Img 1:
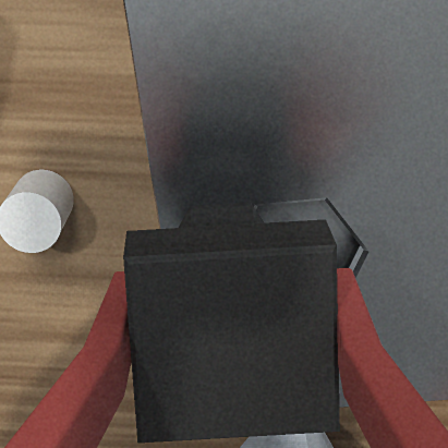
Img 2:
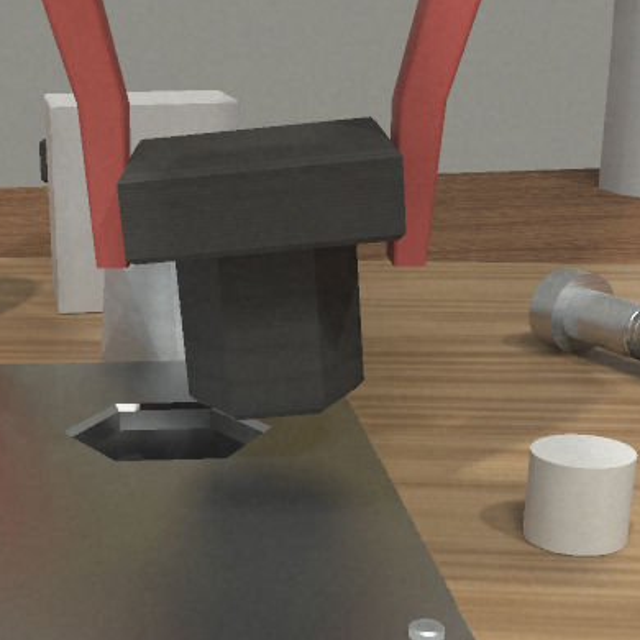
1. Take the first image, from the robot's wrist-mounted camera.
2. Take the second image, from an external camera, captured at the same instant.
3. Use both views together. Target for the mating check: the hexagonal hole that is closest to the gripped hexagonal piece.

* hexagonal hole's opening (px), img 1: [297, 257]
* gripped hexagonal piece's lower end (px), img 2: [276, 395]
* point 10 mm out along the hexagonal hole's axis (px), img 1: [300, 279]
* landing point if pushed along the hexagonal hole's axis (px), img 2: [276, 442]
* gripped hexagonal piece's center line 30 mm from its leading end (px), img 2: [261, 201]
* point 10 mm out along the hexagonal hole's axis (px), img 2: [166, 370]
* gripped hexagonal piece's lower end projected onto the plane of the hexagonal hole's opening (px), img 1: [223, 233]
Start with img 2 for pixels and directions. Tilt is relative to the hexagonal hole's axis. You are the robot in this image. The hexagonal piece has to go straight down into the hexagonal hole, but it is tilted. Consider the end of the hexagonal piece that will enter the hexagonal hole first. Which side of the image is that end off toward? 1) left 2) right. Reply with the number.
2
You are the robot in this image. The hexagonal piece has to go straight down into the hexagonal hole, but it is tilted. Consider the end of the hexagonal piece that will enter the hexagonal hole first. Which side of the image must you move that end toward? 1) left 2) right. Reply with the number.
1
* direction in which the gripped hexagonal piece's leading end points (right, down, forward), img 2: [0.10, 0.92, 0.38]
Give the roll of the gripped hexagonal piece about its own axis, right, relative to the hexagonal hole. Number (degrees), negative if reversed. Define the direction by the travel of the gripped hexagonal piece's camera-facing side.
-4.8
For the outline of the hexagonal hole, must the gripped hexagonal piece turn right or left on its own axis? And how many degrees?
right, 4.8°
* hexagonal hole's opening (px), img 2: [167, 429]
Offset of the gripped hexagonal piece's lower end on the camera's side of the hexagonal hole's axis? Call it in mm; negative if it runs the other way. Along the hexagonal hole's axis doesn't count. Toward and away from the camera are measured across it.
7
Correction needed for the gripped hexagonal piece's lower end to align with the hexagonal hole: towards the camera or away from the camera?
away
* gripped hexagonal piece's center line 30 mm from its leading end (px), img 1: [231, 323]
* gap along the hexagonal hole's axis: 8 mm
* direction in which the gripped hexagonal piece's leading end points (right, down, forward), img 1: [-0.01, -0.20, 0.98]
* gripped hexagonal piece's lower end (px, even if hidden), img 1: [222, 249]
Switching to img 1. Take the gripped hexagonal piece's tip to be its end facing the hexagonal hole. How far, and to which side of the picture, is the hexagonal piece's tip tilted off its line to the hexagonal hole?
5.2° to the left
